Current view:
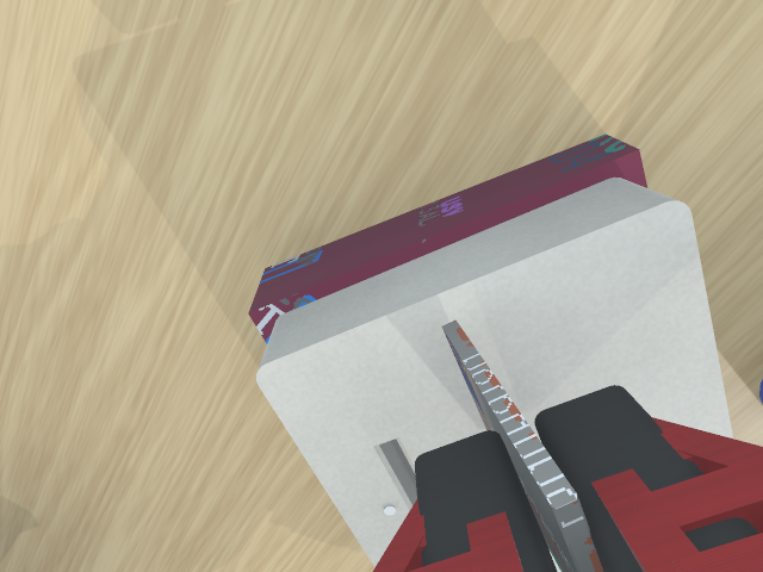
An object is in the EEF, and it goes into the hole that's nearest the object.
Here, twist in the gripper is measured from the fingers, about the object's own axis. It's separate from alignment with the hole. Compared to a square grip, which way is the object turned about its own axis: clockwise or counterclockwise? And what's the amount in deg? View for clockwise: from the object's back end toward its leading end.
0 deg

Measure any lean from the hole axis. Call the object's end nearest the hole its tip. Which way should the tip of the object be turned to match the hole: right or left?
Right

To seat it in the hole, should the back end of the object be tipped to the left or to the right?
left

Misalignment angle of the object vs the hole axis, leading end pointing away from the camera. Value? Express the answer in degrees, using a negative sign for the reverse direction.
1

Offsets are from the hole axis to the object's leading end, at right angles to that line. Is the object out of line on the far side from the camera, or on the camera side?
On the camera side, 21 mm.

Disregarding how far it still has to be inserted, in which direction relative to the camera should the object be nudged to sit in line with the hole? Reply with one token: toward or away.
away

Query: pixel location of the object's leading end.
(477, 390)

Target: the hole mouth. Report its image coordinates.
(417, 499)

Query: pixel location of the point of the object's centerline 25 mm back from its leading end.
(562, 532)

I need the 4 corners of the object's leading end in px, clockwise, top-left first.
(441, 325), (455, 319), (509, 448), (497, 454)

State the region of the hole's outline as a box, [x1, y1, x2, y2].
[379, 441, 451, 550]

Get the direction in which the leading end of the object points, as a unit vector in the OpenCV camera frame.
[-0.14, -0.34, 0.93]

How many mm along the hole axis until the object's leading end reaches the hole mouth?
2 mm

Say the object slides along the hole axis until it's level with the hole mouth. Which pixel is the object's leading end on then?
(474, 381)

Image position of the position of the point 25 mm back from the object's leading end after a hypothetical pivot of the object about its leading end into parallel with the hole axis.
(532, 543)
